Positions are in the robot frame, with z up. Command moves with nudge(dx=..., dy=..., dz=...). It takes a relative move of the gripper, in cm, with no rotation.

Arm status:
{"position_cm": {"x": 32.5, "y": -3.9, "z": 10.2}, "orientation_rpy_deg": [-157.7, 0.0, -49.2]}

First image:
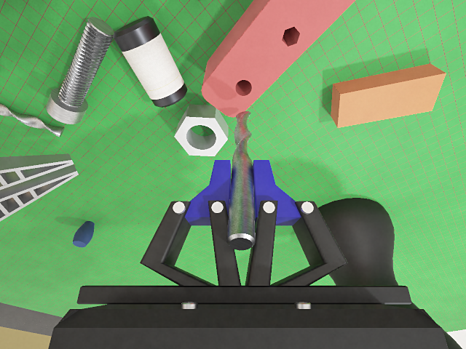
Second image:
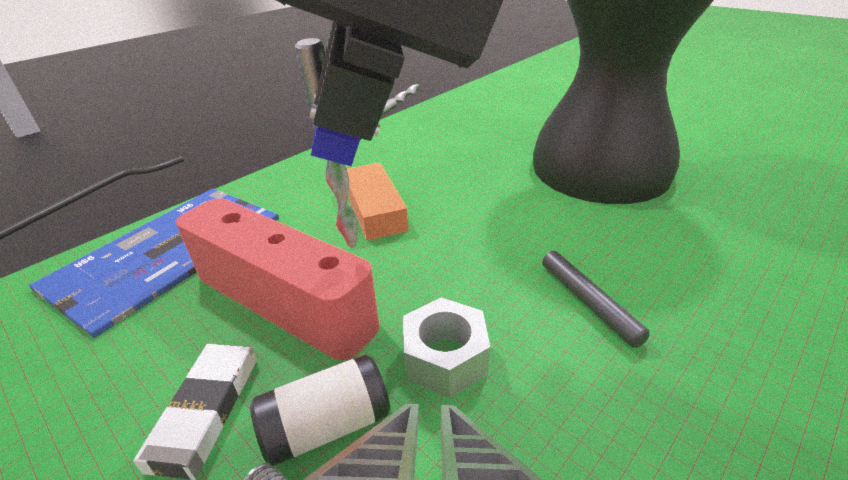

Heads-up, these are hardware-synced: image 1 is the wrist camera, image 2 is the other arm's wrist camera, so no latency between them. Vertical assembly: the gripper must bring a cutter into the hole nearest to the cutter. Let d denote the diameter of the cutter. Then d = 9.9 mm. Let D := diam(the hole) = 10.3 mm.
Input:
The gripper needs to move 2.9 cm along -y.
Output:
nudge(dx=0.0, dy=-2.9, dz=0.0)
